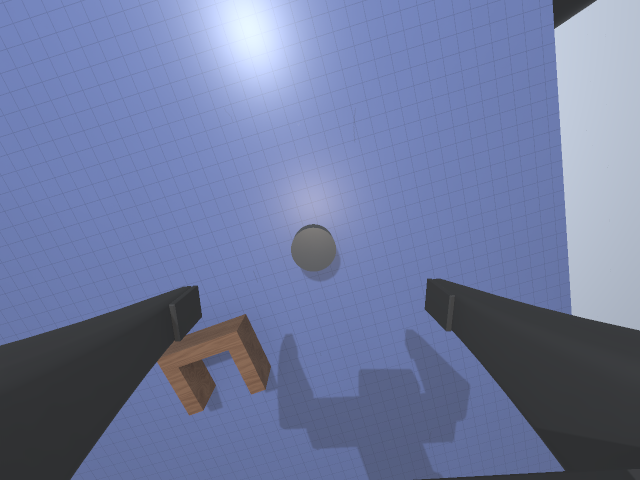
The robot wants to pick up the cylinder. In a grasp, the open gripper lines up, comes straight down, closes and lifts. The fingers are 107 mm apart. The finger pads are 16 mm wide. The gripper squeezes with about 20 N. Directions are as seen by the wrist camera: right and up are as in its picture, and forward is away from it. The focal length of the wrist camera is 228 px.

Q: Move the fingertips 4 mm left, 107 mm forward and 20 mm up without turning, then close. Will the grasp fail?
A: No.
